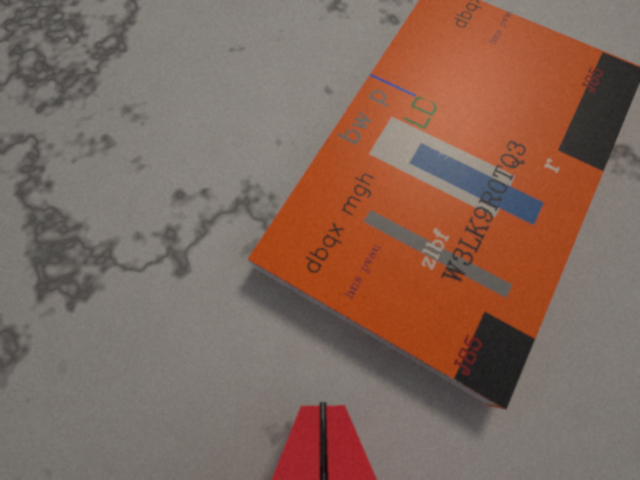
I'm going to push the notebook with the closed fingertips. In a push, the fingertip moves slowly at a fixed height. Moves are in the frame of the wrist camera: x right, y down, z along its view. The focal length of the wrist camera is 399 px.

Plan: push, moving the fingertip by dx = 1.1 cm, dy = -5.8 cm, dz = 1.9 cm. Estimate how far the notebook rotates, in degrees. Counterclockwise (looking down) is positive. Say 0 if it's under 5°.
-13

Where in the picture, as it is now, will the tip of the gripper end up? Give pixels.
[355, 216]

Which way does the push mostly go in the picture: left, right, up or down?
up

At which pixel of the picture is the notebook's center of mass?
[457, 164]

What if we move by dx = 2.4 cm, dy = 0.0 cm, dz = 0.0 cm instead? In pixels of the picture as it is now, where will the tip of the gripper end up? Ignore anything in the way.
[410, 421]
